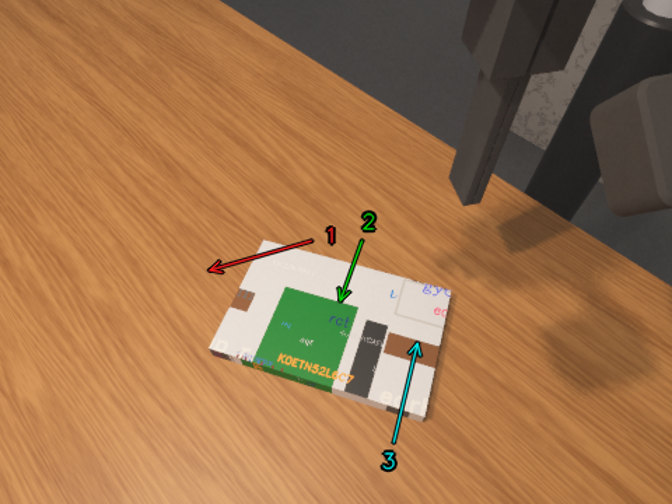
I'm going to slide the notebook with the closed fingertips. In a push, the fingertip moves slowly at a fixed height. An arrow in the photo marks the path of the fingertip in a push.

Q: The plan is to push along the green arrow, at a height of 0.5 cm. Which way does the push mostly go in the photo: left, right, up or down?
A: down

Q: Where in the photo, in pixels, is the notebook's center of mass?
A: (334, 322)

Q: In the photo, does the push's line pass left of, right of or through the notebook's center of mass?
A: Through it

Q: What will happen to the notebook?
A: It slides along with almost no turn.
